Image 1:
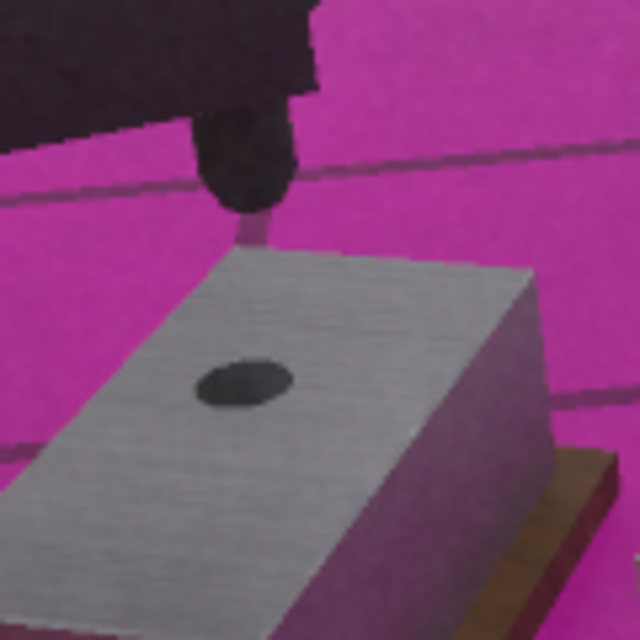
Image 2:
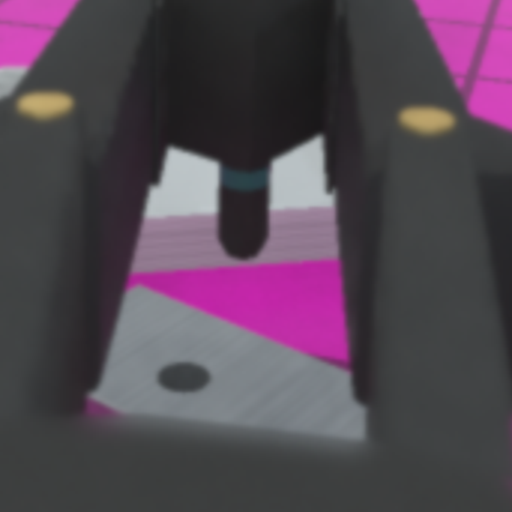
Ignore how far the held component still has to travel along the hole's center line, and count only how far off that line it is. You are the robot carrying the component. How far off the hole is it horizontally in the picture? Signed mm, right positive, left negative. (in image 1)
+3.0 mm

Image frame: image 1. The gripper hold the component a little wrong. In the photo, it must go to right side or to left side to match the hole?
Left side

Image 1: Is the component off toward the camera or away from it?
toward

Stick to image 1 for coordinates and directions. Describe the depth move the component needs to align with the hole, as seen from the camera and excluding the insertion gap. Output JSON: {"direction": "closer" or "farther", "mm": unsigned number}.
{"direction": "farther", "mm": 7.5}

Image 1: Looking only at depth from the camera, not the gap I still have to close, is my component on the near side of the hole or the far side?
It's on the near side.
